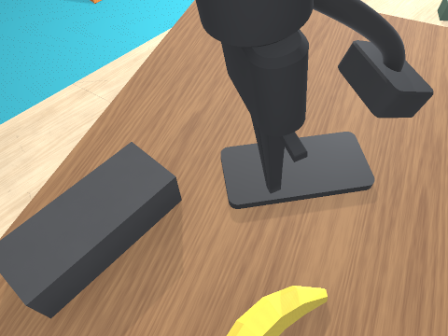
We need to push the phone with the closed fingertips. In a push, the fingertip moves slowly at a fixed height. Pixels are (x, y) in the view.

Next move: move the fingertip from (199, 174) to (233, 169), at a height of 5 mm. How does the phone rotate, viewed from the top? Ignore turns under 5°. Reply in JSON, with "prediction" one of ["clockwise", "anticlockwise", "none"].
{"prediction": "none"}
